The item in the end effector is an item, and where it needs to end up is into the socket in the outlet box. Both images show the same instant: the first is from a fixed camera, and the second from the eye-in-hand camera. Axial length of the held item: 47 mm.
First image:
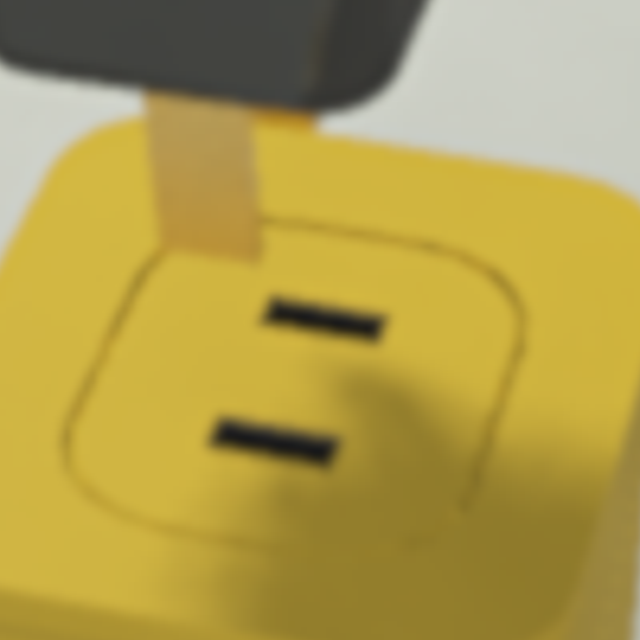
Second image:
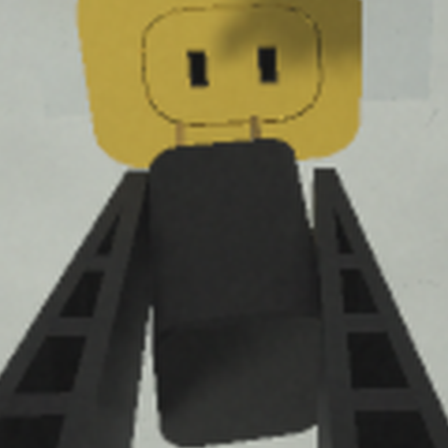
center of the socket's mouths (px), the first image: [299, 379]
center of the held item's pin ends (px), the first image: [243, 187]
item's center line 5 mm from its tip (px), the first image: [236, 126]
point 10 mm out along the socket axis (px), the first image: [301, 255]
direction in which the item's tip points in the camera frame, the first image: [0.07, 0.73, 0.68]
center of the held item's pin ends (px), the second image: [217, 131]
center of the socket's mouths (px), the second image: [232, 67]
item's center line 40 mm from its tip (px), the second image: [238, 334]
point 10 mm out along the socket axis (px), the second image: [232, 101]
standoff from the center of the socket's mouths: 12.3 mm
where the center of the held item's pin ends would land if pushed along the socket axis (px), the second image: [218, 88]
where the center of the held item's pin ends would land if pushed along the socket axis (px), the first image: [242, 340]
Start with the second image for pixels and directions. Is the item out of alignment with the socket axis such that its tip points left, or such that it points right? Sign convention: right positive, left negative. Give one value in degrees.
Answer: -6
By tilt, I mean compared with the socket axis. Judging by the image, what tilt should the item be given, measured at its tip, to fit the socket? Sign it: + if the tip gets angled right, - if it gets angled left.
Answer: 6°
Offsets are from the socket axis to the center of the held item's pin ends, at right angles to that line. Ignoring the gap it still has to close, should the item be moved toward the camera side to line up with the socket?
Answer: Yes
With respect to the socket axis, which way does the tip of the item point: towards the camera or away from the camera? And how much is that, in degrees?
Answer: towards, 3°
